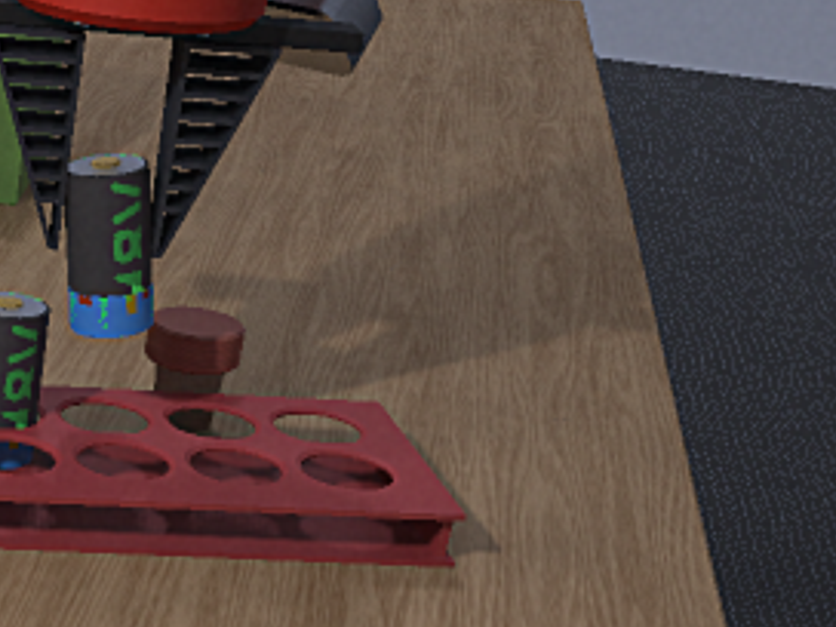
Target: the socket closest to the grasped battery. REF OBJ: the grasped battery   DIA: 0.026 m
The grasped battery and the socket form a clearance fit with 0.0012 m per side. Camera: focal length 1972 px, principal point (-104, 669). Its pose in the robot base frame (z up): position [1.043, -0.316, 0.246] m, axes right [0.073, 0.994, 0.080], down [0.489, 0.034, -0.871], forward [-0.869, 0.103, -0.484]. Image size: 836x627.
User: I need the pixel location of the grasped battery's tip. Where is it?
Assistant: (111, 324)
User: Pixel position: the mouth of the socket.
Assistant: (105, 415)
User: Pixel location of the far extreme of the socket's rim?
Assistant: (107, 399)
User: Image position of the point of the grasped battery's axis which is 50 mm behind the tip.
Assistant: (105, 164)
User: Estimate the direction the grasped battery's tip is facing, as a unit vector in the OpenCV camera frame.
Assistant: [0.09, 0.87, 0.48]
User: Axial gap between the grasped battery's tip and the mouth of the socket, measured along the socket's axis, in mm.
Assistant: 30.3 mm
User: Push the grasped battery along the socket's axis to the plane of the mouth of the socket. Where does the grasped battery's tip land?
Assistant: (99, 415)
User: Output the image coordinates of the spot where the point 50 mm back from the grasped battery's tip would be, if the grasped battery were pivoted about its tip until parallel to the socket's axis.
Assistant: (134, 164)
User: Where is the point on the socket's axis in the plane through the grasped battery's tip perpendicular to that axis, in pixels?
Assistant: (117, 324)
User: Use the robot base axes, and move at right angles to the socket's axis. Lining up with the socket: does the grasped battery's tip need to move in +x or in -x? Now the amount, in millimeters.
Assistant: Hard to tell from this view: probably between 7.0 mm -x and 3.0 mm +x. I'd look again from closer, or from another side.
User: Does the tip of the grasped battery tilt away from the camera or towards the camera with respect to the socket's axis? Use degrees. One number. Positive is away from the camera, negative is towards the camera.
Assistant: 1
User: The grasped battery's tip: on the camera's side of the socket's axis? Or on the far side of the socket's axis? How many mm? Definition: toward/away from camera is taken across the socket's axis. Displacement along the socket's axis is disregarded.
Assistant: Unclear from this view: somewhere between 9.0 mm to the camera's side and 3.0 mm to the far side. I'd look again from closer, or from another side.
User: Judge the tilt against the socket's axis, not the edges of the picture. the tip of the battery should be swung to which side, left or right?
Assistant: left
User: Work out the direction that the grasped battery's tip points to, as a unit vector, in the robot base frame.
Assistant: [0.01, 0.17, -0.99]
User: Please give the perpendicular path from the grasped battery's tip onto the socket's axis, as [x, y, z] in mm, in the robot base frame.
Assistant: [-0.7, 2.0, 0.0]
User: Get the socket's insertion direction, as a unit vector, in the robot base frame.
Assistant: [0.00, 0.00, -1.00]
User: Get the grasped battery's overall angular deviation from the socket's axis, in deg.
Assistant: 10°
